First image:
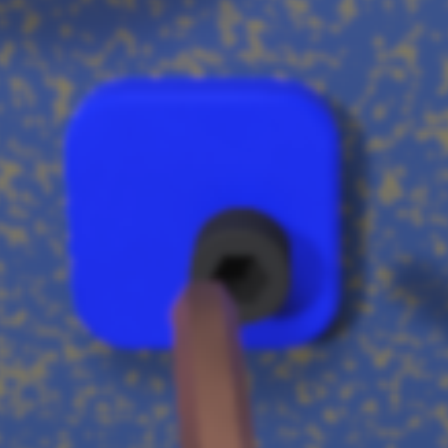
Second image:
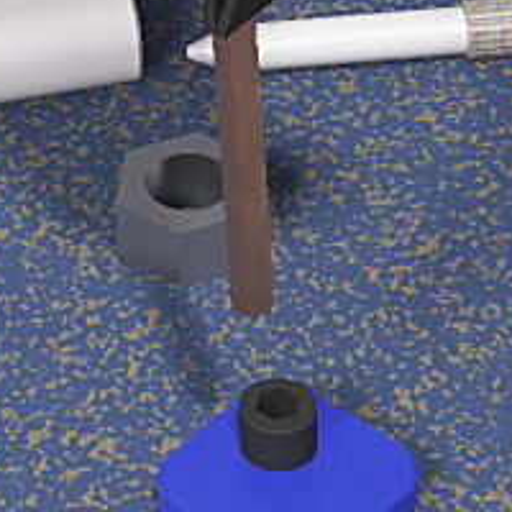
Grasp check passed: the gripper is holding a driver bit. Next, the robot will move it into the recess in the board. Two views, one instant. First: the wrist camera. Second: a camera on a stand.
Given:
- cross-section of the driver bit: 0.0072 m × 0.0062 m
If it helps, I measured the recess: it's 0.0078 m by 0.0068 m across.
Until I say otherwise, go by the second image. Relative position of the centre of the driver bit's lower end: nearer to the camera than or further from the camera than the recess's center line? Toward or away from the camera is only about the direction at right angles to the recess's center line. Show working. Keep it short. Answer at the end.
The second image: tip at (252, 307), recess at (278, 404)
The first image: tip at (203, 305), recess at (239, 279)
Let g be the gap along the axis, d the offset away from the second image's camera, and s the offset to the right in the second image
s ≈ -3.9 mm
In the second image it looks 15.3 mm out along the axis: 0.71 g + 0.71 d = 15.3
In the first image it looks -3.6 mm across the axis (right is positive): 0.73 d - 0.68 s = -3.6
Solving: g = 30.1 mm, d = -8.6 mm
So: nearer
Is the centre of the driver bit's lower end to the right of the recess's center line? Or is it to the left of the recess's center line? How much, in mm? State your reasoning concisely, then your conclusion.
Tip at (252, 307), recess at (278, 404)
Gap along the axis ≈ 30.2 mm
Pushed straight in, it lands at (254, 440)
Its miss has a component of 23.7 px to the left
Scale that way ≈ 6.05 px/mm
Offset = 23.7 / 6.05 = 3.9 mm
So: left, 3.9 mm
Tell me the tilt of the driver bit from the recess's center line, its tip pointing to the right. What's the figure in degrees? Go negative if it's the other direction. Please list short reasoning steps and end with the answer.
Tip at (252, 307)
50 mm back along its center line: (235, 42)
If it were straight, that would be at (249, 63)
The difference has a component of 14.3 px to the left
At about 6.67 px/mm, that's 14.3 / 6.67 = 2.1 mm
Its back end leans asin(2.1 / 50) = 2° that way, so its tip points to the right
So: 2
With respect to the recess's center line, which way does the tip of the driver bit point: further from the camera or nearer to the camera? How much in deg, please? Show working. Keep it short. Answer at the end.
Tip at (252, 307)
50 mm back along its center line: (235, 42)
If it were straight, that would be at (249, 63)
The difference has a component of 22.2 px further from the camera
At about 4.09 px/mm, that's 22.2 / 4.09 = 5.4 mm
Its back end leans asin(5.4 / 50) = 6° that way, so its tip points nearer to the camera
So: nearer, 6°
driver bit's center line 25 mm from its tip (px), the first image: (215, 418)
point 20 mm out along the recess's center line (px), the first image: (232, 343)
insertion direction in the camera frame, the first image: [-0.06, -0.36, 0.93]
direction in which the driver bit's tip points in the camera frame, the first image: [-0.16, -0.41, 0.90]
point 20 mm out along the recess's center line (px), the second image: (277, 316)
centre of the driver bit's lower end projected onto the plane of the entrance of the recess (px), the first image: (217, 212)
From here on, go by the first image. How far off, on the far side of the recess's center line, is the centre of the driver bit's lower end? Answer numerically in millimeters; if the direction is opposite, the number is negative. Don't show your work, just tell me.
-8.7
